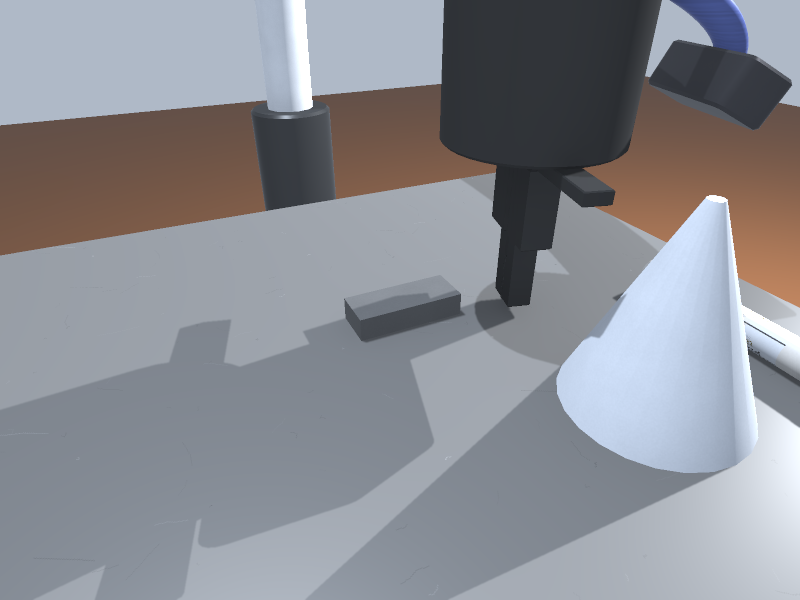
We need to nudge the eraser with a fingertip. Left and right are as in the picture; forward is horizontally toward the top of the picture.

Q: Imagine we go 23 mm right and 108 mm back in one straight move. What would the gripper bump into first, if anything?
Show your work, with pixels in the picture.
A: Path of the gripper's tip: [511, 297] to [628, 452]
Height above the table: 5 mm to 5 mm
After 45 mm, a finger hits the plastic cone at [570, 356].
Answer: The plastic cone
